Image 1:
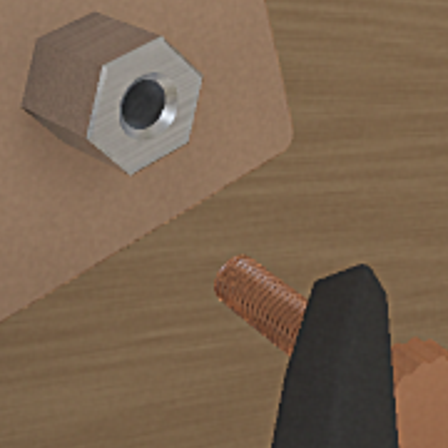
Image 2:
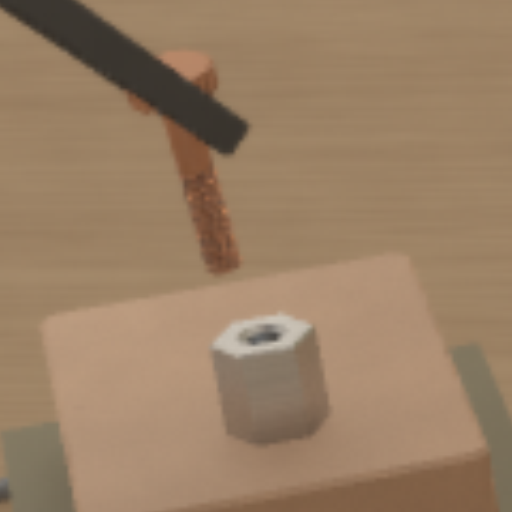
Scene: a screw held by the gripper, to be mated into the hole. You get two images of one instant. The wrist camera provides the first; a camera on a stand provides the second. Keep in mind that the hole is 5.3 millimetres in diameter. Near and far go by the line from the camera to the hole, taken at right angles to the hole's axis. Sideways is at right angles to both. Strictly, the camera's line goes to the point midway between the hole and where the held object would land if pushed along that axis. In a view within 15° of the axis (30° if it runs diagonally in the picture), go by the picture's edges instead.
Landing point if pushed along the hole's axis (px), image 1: (145, 230)
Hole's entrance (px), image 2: (262, 334)

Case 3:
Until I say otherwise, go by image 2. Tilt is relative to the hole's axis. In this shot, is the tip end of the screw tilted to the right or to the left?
It's tilted to the right.

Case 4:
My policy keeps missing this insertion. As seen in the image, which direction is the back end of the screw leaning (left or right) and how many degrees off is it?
Left, 5 degrees
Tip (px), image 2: (224, 266)

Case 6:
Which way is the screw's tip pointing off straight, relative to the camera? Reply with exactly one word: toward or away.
away

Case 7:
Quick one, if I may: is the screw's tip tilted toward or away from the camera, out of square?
Away
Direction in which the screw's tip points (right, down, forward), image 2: [0.15, 0.82, 0.55]
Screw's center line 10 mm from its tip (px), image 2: (205, 200)
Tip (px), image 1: (234, 278)
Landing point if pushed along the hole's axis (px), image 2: (244, 373)
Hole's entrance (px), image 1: (148, 106)
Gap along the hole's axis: 16 mm

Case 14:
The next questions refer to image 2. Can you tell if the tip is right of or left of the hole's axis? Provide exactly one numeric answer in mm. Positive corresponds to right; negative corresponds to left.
-3

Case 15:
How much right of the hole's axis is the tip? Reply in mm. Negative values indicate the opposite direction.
-3

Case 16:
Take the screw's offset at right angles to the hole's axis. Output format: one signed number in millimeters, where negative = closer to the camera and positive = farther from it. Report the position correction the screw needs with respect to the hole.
13

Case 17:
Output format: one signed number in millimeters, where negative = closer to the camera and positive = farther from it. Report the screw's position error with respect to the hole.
-13
